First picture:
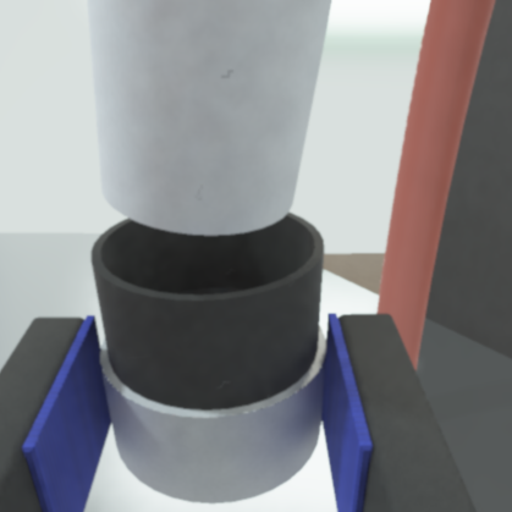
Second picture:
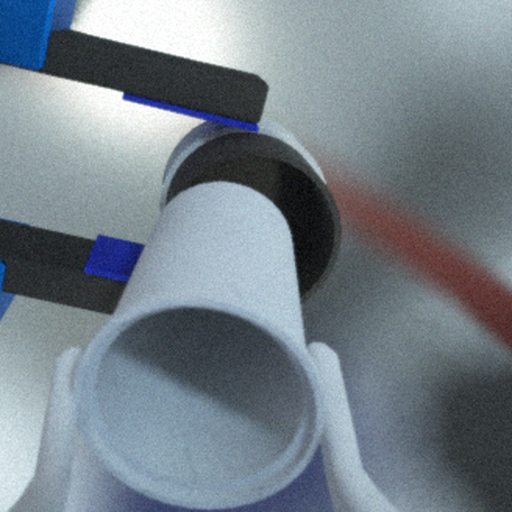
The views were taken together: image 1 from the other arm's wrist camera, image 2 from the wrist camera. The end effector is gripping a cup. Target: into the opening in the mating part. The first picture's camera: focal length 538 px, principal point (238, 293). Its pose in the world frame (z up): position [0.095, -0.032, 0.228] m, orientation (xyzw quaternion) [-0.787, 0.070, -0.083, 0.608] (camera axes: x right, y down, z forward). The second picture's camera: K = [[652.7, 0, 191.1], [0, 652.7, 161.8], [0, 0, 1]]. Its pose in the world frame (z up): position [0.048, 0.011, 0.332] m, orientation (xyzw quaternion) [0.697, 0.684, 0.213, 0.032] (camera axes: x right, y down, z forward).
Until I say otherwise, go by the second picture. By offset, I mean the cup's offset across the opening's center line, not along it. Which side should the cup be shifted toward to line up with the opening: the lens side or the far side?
the far side

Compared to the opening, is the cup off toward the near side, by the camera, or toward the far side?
Toward the near side, 3.4 mm.

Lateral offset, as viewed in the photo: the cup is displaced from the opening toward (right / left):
Left

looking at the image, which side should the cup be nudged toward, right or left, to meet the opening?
right

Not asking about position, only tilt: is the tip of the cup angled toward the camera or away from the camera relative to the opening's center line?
Toward

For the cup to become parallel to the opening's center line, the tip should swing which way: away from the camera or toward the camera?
Away

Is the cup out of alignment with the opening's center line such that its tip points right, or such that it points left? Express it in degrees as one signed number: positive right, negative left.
7.7

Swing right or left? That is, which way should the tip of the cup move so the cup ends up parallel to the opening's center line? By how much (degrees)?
7.7° left
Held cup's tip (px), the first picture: (199, 187)
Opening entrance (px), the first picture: (208, 241)
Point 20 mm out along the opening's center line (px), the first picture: (201, 119)
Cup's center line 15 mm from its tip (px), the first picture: (205, 80)
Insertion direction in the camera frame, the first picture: [0.02, 0.87, 0.50]
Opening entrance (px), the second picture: (251, 237)
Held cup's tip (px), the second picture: (221, 247)
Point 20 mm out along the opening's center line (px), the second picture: (262, 273)
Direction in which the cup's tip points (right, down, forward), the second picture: [0.11, -0.32, 0.94]
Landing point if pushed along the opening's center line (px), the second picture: (218, 228)
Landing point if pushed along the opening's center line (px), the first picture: (203, 261)
